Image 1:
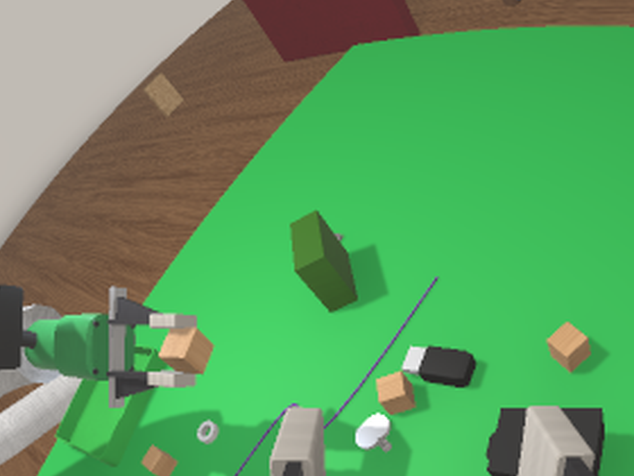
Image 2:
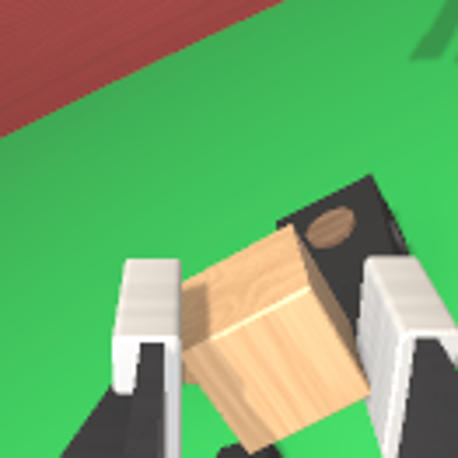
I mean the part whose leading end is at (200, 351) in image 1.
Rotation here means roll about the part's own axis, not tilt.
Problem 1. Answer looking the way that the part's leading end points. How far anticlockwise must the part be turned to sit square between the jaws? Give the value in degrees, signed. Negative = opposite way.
-31
